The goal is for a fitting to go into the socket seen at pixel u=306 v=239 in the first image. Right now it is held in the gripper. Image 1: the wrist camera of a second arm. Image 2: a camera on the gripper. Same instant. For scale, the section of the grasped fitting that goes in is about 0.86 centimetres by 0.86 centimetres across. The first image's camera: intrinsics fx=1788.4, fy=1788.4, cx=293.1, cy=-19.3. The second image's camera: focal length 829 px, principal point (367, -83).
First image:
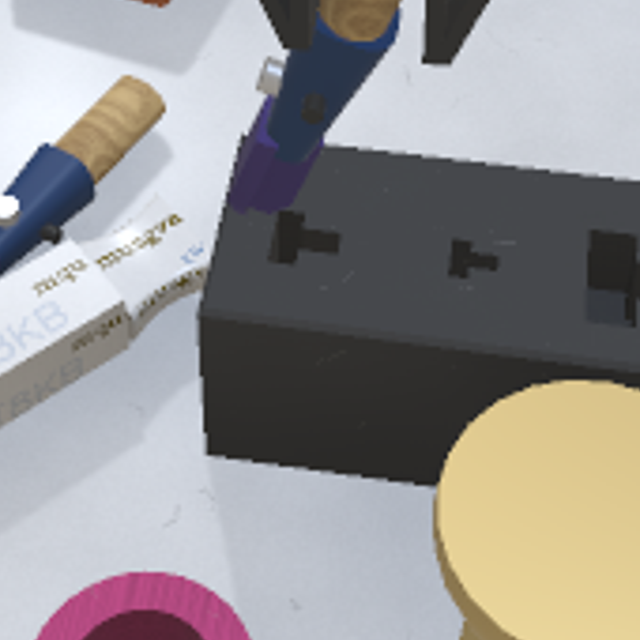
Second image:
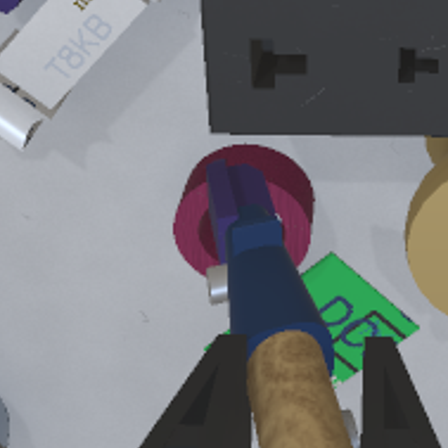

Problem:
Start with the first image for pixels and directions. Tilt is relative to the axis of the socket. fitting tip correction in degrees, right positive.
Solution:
18.6
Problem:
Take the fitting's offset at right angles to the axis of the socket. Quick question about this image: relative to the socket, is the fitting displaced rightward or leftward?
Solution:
It's displaced leftward.
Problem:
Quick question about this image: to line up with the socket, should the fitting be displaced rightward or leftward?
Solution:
It should be displaced rightward.
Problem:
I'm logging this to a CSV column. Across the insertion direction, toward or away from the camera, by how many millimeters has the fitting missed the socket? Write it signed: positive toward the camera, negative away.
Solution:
8.0
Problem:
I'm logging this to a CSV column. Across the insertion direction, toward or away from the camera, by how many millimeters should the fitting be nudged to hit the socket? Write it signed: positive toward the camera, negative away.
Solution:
-8.0
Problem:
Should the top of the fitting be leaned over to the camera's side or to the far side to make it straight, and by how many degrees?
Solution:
To the far side, 2.2 degrees.
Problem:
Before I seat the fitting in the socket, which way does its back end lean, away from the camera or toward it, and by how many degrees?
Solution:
Toward the camera, by 2.2 degrees.
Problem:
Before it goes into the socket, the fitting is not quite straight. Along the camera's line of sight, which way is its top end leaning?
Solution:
Toward the camera
